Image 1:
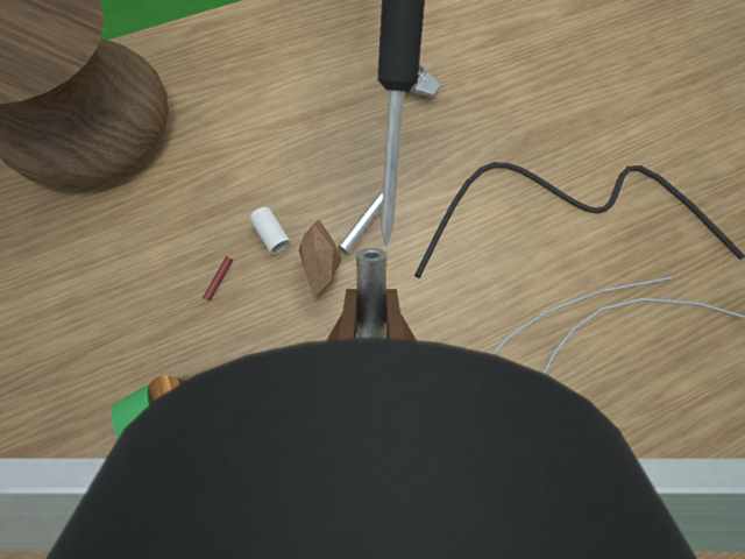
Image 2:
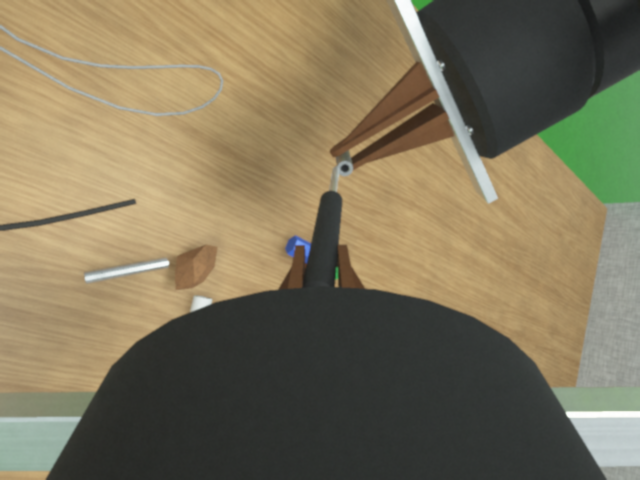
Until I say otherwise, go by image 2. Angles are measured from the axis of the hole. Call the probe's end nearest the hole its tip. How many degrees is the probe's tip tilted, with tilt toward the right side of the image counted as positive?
5°

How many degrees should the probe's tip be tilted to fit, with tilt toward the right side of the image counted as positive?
-5°

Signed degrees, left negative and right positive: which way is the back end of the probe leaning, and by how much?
-5°

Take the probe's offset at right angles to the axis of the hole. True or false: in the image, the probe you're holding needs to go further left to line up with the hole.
False

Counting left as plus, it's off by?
4 mm

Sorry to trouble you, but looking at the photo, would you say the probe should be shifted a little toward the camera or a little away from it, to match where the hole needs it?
away

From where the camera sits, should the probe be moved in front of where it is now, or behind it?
behind
